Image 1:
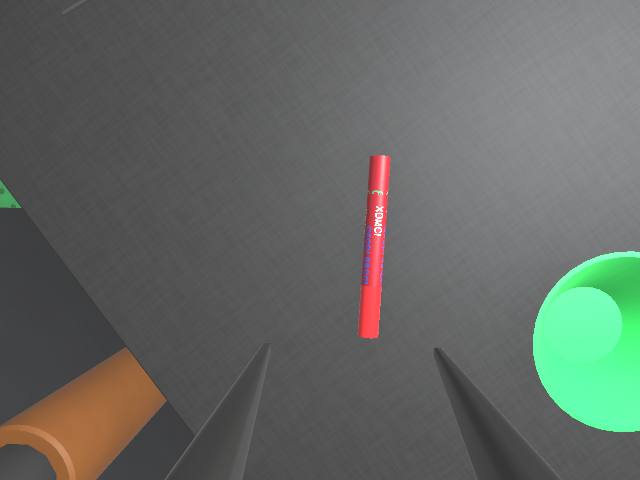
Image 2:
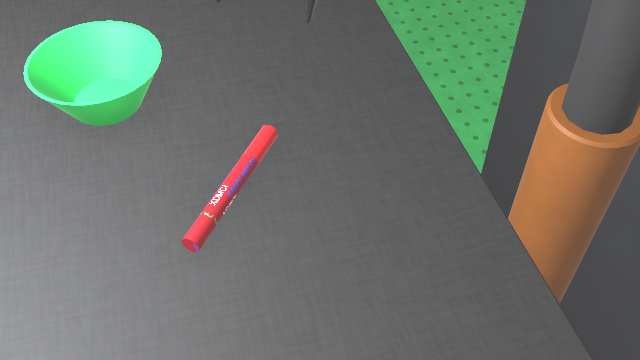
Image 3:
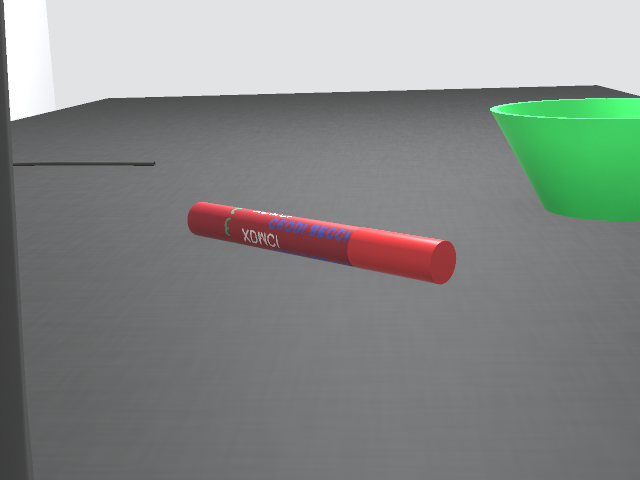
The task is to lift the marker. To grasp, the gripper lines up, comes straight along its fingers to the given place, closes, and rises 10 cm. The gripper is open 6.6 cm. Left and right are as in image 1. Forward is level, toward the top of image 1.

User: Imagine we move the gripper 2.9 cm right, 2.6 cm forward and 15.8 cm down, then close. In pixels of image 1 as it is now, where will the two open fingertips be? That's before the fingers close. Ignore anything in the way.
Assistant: [335, 253] and [419, 255]

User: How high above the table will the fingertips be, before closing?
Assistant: 0.8 cm

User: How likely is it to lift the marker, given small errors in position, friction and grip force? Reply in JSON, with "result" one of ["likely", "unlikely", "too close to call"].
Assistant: {"result": "likely"}

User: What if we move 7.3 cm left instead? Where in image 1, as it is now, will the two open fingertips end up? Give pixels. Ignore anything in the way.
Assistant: [91, 346] and [252, 350]

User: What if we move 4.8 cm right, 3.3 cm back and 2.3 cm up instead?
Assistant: [397, 460] and [587, 467]

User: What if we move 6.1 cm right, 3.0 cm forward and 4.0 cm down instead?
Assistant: [403, 263] and [538, 266]

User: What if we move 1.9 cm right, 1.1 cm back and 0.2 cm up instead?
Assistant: [318, 377] and [483, 382]

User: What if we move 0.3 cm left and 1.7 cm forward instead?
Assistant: [263, 306] and [427, 311]

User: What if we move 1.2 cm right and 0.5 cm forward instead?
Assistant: [299, 336] and [463, 340]

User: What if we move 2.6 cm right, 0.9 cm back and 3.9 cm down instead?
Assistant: [332, 341] and [465, 345]

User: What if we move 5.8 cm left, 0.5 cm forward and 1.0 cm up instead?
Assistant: [117, 340] and [288, 344]
